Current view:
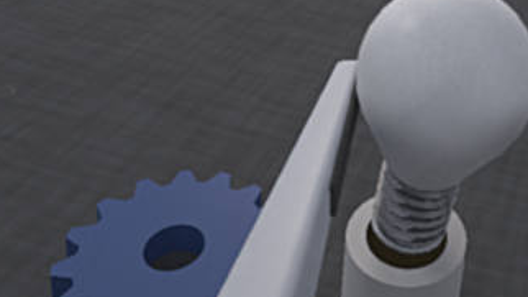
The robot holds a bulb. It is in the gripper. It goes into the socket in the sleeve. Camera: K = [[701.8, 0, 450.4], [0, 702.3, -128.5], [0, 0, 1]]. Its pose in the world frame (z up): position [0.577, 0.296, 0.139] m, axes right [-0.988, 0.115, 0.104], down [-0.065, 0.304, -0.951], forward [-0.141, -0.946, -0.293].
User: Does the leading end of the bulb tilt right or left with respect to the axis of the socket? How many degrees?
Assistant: Left, 7°
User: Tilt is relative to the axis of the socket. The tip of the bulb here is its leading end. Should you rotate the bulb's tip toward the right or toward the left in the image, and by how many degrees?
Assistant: Toward the right, 7°
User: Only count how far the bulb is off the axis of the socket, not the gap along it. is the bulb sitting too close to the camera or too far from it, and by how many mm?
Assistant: too far from the camera, 2 mm
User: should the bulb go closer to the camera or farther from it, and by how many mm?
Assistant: closer to the camera, 2 mm
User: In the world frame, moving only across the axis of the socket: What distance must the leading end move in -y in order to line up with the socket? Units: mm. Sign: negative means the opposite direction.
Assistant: -2
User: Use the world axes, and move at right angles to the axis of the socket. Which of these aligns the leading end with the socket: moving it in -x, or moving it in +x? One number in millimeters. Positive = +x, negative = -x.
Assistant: 0
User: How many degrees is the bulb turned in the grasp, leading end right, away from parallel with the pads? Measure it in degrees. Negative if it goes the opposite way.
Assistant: -11
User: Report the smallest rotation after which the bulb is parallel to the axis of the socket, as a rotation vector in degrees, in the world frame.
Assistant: [1, 7, 0]
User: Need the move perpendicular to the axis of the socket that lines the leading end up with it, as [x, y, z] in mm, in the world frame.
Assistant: [0.3, 1.9, 0.0]
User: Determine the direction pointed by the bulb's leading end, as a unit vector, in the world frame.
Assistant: [0.12, -0.01, -0.99]
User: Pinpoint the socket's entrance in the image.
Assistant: [406, 235]
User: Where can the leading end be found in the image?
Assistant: [407, 224]
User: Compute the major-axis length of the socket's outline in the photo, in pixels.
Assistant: 82 px
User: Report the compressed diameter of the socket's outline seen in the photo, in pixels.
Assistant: 65 px
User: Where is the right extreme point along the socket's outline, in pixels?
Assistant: [447, 239]
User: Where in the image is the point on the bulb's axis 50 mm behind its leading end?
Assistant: [460, 23]
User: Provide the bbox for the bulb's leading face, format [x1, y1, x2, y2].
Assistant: [373, 197, 442, 253]
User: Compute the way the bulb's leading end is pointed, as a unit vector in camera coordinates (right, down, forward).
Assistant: [-0.22, 0.93, 0.29]
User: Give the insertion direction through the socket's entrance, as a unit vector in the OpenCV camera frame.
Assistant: [-0.10, 0.95, 0.29]
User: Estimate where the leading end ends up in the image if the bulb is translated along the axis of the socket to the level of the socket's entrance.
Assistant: [407, 228]
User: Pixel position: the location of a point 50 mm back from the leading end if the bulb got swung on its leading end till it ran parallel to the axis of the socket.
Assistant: [430, 19]
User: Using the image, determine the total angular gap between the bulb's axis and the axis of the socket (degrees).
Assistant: 7°
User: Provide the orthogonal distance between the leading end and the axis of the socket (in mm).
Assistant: 2 mm
